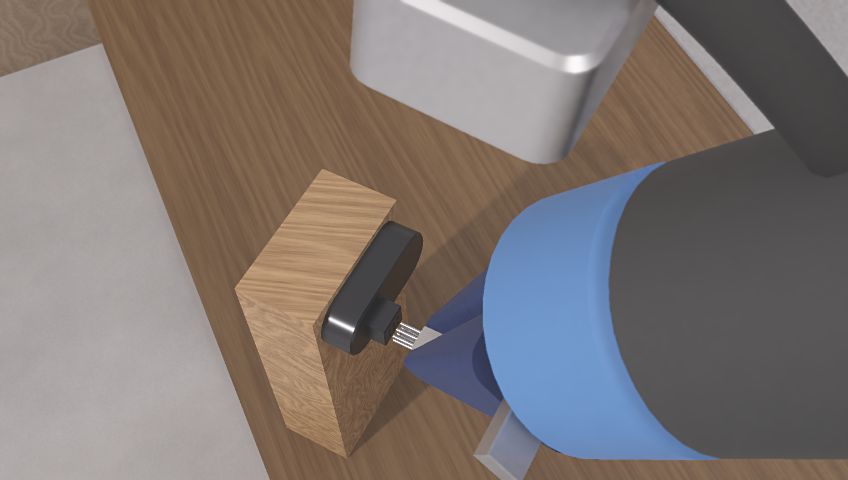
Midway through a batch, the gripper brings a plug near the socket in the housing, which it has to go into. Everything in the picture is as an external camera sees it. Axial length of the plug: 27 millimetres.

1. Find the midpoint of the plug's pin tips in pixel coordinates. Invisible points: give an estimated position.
(397, 331)
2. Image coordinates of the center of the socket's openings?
(394, 326)
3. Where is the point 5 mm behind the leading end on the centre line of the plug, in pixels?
(411, 337)
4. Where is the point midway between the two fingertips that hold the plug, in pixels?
(425, 347)
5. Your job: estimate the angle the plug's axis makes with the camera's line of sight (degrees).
74
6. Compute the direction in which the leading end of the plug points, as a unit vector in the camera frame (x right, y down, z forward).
[-0.88, -0.38, 0.28]
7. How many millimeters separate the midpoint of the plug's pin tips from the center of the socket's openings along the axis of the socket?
1.7 mm
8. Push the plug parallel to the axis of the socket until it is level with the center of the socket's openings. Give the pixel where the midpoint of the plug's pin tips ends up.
(392, 329)
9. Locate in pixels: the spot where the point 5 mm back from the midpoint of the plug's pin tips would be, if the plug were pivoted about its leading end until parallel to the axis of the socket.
(411, 337)
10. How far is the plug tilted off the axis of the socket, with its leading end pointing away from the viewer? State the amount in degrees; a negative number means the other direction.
0
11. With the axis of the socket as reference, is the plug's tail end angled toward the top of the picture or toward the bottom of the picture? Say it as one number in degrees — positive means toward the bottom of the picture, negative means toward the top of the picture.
0
